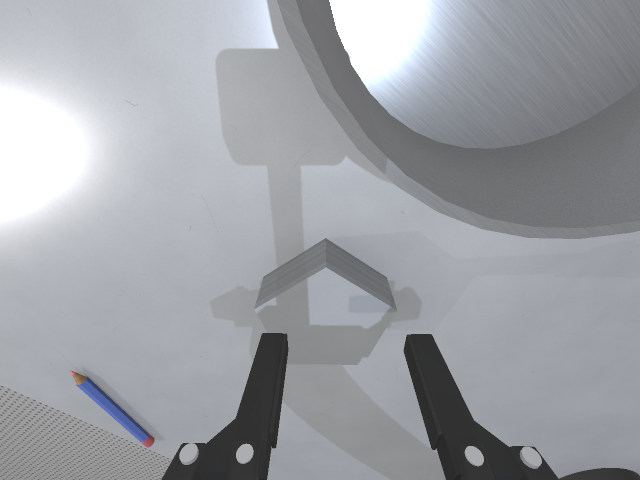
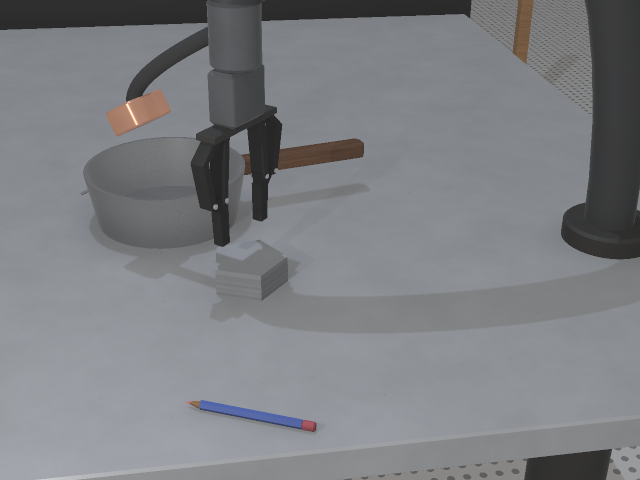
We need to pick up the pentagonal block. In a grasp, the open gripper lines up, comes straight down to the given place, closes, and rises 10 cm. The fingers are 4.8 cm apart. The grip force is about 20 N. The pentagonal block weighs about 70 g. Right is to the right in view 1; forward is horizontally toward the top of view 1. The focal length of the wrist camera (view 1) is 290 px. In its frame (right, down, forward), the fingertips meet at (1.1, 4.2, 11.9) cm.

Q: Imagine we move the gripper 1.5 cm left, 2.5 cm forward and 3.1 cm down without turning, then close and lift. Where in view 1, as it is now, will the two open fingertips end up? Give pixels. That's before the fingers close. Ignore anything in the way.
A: (260, 250) and (363, 250)

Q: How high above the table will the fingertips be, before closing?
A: 1.4 cm

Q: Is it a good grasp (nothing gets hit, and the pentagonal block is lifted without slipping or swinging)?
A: No
